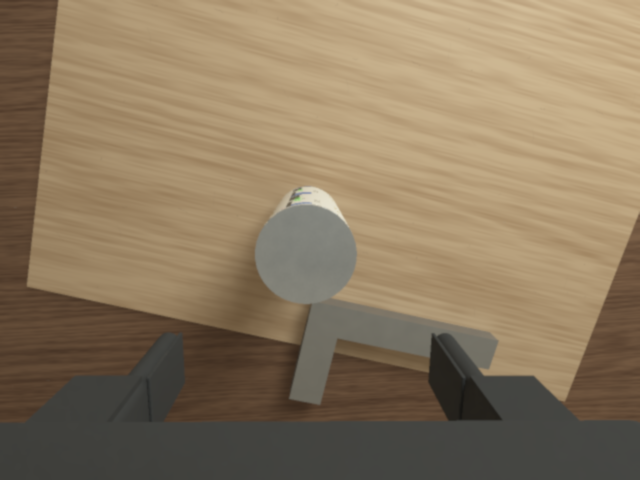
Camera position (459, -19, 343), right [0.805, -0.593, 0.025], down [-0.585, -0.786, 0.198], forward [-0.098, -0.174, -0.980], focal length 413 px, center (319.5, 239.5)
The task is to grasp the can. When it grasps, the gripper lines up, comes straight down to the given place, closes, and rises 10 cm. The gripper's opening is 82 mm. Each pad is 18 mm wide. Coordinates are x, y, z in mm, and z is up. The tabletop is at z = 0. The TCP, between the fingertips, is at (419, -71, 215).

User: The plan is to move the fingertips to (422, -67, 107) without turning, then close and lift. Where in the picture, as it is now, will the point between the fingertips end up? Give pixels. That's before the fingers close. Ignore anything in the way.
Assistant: (307, 262)

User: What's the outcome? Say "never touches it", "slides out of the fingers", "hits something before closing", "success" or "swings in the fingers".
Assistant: success

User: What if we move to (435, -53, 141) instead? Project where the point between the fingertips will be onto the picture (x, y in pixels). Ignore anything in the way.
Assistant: (312, 242)

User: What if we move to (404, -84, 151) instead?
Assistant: (298, 331)
